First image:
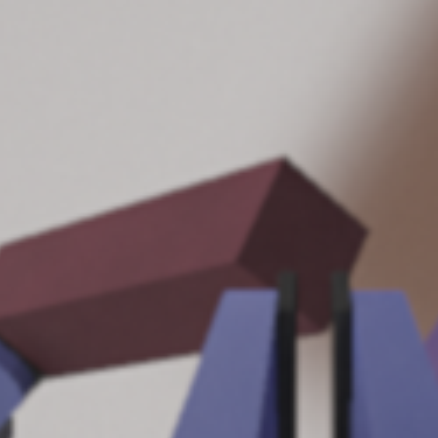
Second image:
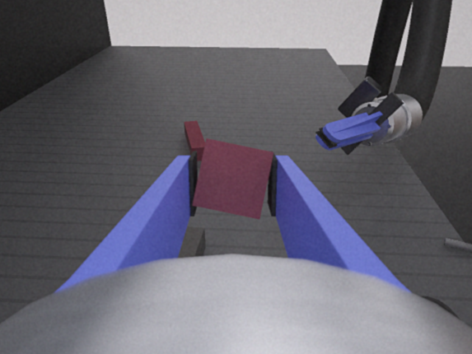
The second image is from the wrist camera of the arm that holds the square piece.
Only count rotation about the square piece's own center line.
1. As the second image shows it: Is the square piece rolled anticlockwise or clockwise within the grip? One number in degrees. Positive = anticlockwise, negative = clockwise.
-12
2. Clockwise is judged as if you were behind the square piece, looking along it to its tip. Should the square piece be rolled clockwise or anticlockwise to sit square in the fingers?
anticlockwise
